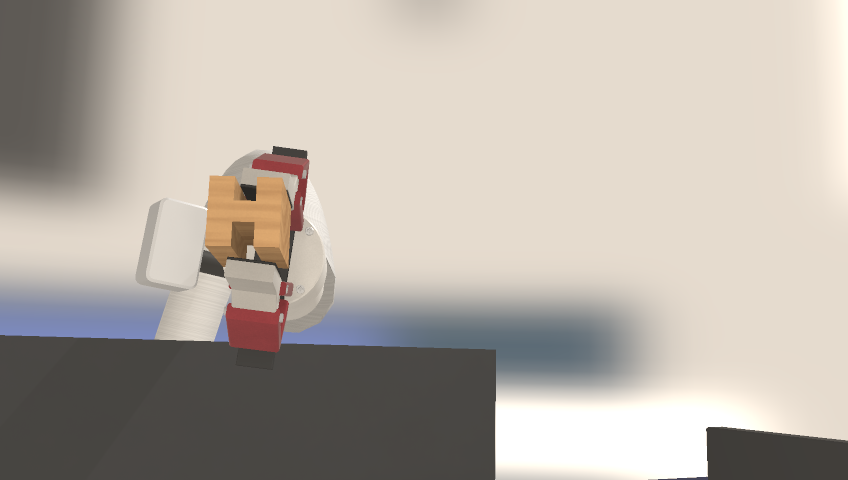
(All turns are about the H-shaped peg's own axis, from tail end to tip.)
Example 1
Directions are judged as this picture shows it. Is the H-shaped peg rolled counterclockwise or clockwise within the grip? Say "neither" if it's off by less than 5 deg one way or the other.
counterclockwise
